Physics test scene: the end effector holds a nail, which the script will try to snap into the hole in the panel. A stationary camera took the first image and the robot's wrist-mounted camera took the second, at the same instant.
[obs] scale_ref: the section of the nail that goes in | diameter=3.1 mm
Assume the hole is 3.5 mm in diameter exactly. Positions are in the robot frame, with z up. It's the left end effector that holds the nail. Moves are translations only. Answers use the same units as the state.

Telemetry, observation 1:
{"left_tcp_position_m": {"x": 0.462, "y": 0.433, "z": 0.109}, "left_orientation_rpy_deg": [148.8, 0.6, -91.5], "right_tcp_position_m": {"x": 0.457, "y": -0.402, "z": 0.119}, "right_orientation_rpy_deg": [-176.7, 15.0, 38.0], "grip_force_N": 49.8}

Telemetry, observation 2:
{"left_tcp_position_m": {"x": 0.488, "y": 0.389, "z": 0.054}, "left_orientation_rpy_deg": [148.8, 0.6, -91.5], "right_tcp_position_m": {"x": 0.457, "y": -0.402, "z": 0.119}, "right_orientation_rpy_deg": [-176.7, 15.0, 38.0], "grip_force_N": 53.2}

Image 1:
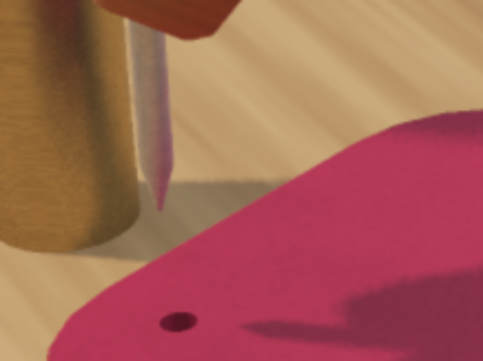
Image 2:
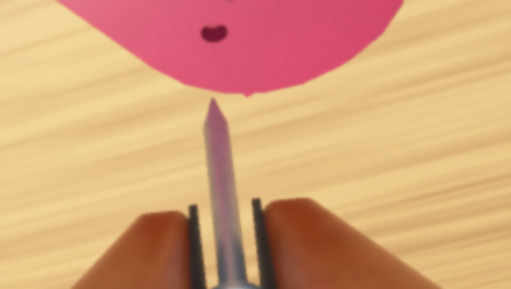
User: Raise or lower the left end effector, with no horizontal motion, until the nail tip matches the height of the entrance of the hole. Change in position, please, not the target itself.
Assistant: {"x": 0.000, "y": 0.000, "z": -0.011}

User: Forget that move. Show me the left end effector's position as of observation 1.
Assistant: {"x": 0.462, "y": 0.433, "z": 0.109}

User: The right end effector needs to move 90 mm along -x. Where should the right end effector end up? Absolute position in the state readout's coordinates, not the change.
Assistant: {"x": 0.367, "y": -0.402, "z": 0.119}
